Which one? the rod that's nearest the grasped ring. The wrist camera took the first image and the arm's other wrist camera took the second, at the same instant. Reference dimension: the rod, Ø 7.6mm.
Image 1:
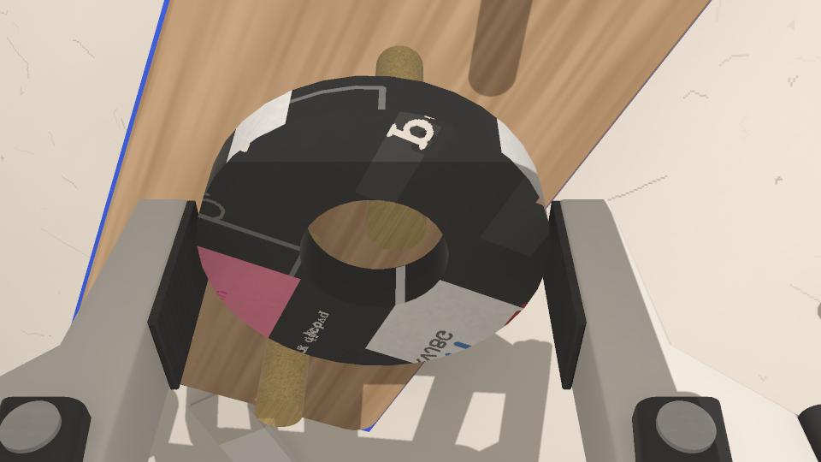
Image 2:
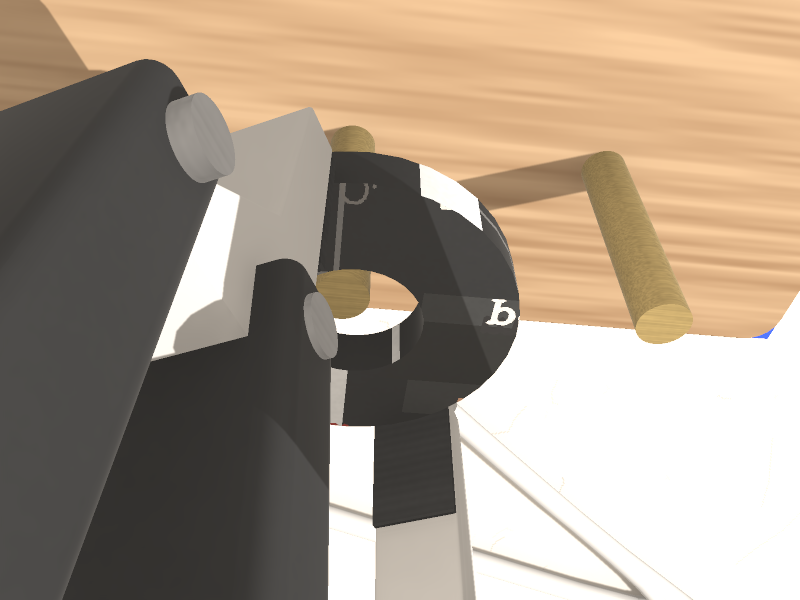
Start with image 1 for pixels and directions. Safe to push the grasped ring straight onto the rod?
Yes. It's lined up and straight, so push it straight on.
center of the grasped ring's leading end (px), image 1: [376, 219]
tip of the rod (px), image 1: [395, 228]
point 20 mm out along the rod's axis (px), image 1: [392, 356]
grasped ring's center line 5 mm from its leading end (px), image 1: [374, 248]
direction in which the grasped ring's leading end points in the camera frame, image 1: [0.00, -0.67, 0.74]
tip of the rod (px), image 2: [341, 298]
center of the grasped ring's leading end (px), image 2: [355, 287]
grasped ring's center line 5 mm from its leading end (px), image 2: [353, 314]
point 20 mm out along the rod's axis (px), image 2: [331, 418]
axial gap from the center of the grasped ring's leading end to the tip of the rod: 0.002 m
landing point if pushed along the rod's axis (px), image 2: [355, 279]
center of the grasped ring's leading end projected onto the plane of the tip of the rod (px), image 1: [376, 210]

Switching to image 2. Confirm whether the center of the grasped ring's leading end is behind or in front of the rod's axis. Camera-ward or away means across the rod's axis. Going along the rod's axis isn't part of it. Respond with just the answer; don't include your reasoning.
in front

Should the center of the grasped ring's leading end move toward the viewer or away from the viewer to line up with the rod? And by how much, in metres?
0.003 m away
